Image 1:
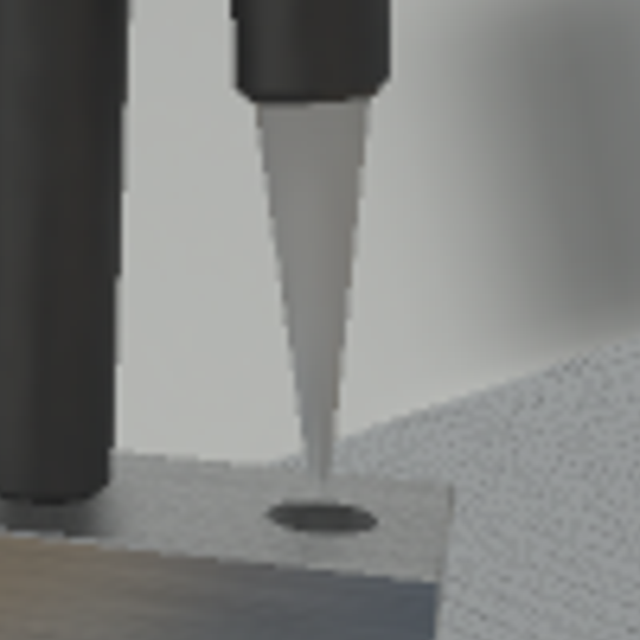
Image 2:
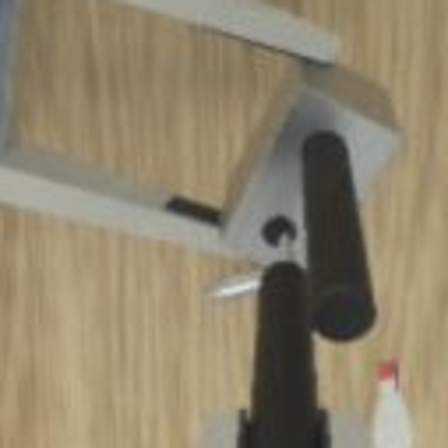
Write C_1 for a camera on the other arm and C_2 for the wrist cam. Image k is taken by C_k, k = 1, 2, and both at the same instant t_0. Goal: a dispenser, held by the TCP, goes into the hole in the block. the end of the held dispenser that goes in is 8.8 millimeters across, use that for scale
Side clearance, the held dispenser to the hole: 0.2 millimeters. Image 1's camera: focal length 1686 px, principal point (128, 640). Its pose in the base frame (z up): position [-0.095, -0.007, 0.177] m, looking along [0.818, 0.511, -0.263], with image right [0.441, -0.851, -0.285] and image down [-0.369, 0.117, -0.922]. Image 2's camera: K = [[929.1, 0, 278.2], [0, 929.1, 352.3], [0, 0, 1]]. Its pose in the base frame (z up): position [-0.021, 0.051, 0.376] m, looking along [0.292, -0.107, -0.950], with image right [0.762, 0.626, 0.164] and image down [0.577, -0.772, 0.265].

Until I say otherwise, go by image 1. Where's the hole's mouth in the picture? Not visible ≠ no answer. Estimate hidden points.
(321, 517)
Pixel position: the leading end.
(319, 480)
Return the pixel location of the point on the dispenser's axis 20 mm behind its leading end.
(314, 235)
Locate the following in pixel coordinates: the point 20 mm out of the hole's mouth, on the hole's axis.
(342, 272)
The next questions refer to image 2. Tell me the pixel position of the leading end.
(285, 237)
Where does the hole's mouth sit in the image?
(279, 232)
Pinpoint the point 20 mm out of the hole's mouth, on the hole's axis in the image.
(279, 269)
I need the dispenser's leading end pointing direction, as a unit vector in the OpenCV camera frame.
[0.01, -0.45, 0.89]
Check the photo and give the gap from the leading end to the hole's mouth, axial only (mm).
2.8
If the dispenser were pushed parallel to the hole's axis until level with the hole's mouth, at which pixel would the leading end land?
(285, 232)
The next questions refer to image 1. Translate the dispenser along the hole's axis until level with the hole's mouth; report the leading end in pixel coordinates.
(316, 512)
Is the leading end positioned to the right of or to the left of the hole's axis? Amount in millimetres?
0.5 mm left
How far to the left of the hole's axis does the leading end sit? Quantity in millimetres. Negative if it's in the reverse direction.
0.5
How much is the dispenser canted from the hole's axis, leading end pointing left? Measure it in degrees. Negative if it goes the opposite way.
-6
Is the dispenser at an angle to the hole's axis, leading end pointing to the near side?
No
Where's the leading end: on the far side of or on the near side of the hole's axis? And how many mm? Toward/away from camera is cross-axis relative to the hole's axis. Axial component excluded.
1.3 mm to the far side
